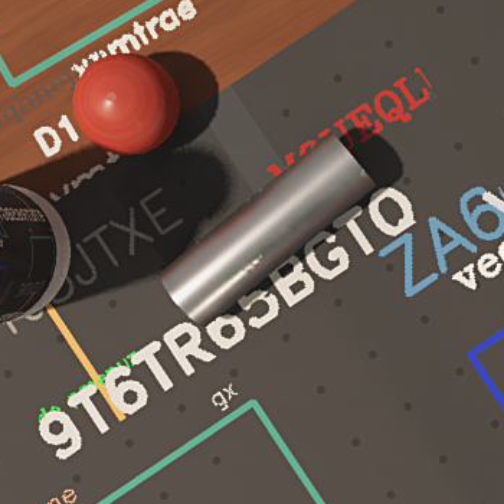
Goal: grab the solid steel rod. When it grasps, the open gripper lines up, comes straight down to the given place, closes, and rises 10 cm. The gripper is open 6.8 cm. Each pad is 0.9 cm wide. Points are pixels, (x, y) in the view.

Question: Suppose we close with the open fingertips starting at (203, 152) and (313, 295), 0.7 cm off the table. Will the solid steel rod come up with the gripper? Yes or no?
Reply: Yes
